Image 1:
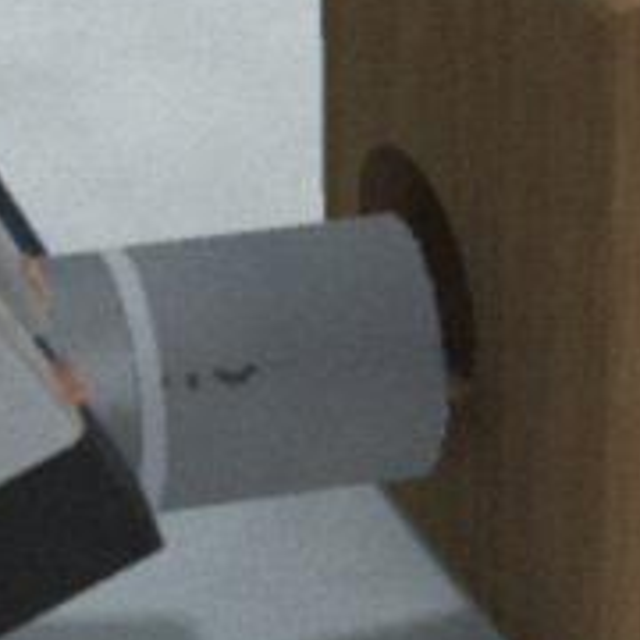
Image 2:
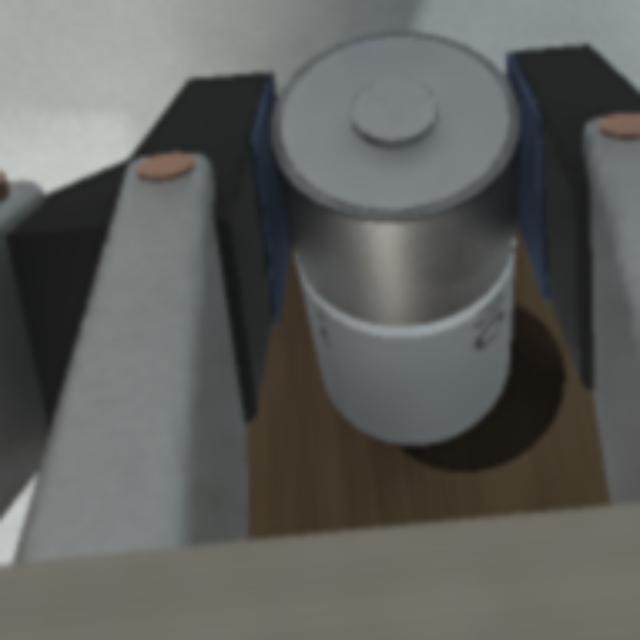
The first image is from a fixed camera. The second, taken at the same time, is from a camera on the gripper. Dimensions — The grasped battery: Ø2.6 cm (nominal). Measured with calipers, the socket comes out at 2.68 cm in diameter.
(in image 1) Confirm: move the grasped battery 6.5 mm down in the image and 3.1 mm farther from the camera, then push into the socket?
No. That move goes the wrong way. Swing the grasped battery's back end 8° down in the image and 5° closer to the camera, pivoting on its tip. Shift the grasped battery 6.5 mm up in the image and 3.1 mm farther from the camera. Then slide it straight in.
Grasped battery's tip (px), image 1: [408, 344]
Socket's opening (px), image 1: [415, 274]
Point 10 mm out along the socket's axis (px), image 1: [324, 299]
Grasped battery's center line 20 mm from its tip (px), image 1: [211, 370]
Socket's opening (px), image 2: [468, 378]
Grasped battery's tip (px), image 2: [414, 354]
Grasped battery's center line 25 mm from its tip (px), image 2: [406, 252]
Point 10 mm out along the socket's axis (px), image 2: [456, 340]
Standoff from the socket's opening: 4.0 mm
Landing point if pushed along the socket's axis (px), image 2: [420, 368]
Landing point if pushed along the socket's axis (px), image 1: [444, 333]
